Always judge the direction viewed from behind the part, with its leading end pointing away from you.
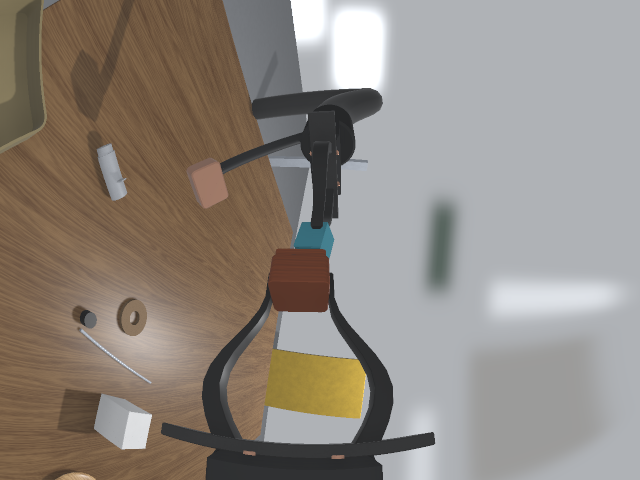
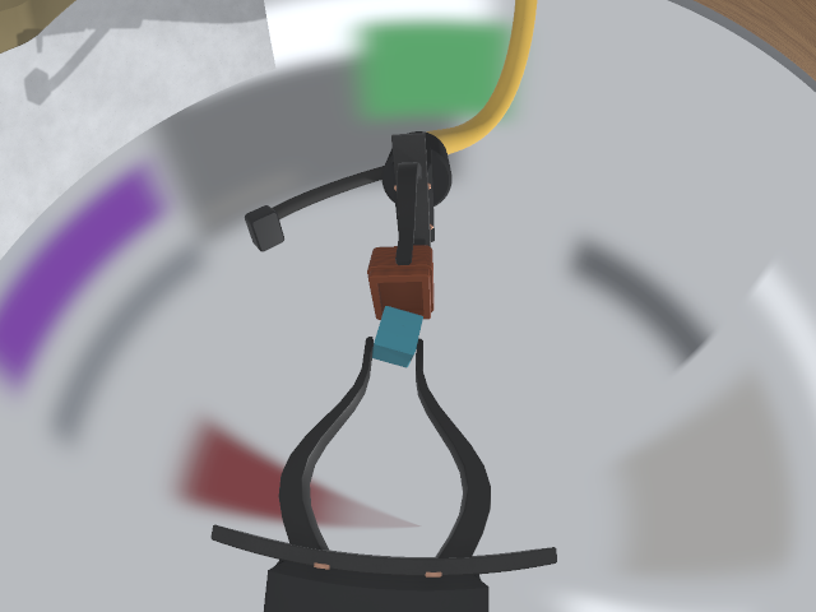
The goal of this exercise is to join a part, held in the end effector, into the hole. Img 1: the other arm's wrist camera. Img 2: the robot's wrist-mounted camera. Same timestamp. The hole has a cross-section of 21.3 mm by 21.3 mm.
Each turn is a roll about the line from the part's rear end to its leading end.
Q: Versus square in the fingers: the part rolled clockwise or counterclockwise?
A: clockwise
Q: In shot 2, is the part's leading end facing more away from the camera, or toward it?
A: away
